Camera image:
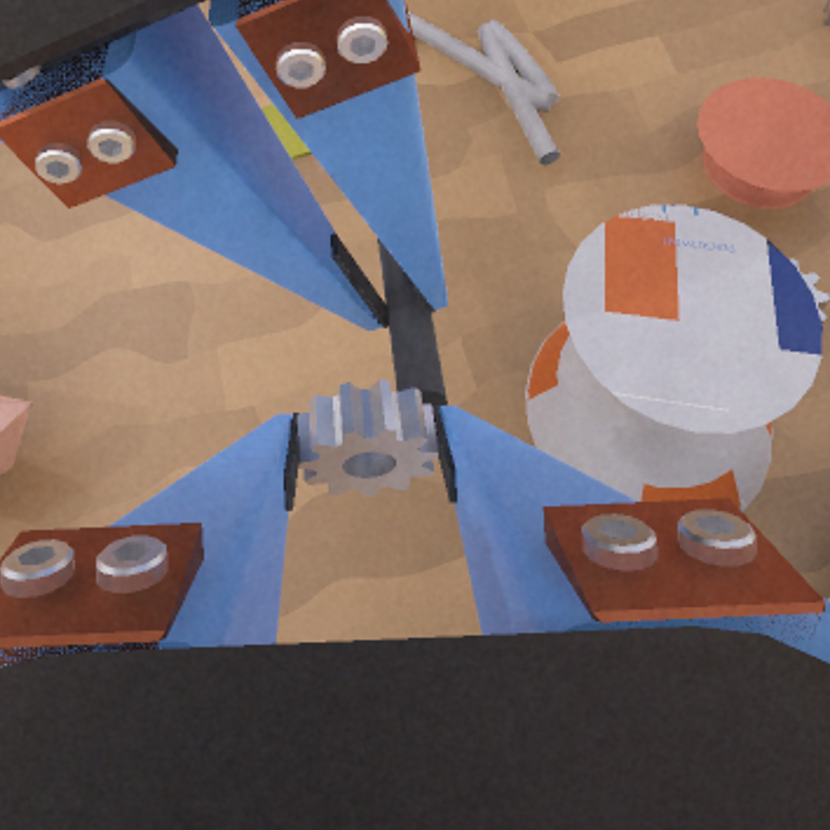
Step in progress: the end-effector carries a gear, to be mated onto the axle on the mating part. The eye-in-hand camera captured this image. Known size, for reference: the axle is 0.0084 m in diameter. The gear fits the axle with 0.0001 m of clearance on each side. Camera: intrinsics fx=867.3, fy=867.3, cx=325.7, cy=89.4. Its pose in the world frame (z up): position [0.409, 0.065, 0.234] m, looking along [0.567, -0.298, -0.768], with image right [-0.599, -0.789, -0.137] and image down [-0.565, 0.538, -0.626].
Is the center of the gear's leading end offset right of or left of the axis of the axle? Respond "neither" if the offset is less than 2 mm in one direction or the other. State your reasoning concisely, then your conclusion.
Leading end at [364, 416], axle at [423, 404]
Gap along the axis ≈ 3.9 mm
Pushed straight on, it lands at [362, 395]
Its miss has a component of 59.0 px left
Scale that way ≈ 5.84 px/mm
Offset = 59.0 / 5.84 = 10.1 mm
Final answer: Left
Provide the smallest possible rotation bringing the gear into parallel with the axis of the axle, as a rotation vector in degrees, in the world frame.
[1, 2, 0]
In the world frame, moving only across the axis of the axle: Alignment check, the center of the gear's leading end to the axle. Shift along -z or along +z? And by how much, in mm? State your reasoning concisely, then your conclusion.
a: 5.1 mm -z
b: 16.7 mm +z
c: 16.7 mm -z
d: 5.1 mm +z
Move right ≈ 10.1 mm, along [-0.54, -0.84, -0.03]
Move farther from the camera ≈ 4.9 mm, along [-0.15, 0.14, -0.98]
z: 10.1 × -0.03 + 4.9 × -0.98 = -5.1 mm
Final answer: a
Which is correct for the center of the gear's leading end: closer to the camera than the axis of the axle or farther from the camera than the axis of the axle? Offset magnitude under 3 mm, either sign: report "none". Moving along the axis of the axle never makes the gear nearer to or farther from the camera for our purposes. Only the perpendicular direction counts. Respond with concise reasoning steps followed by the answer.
Leading end at [364, 416], axle at [423, 404]
Gap along the axis ≈ 3.9 mm
Pushed straight on, it lands at [362, 395]
Its miss has a component of 15.8 px closer to the camera
Scale that way ≈ 3.22 px/mm
Offset = 15.8 / 3.22 = 4.9 mm
Final answer: Closer
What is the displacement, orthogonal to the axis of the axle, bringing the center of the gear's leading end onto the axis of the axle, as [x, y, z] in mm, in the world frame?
[-6.2, -7.8, -5.1]
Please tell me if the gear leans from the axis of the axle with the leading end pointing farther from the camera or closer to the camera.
Closer
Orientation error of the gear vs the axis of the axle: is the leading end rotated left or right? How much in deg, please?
0°
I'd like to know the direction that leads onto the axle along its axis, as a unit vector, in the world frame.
[0.83, -0.53, -0.20]
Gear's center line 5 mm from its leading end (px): [367, 445]
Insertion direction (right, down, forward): [-0.05, -0.62, 0.78]
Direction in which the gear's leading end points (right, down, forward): [-0.06, -0.65, 0.75]
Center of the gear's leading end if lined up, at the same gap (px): [426, 425]
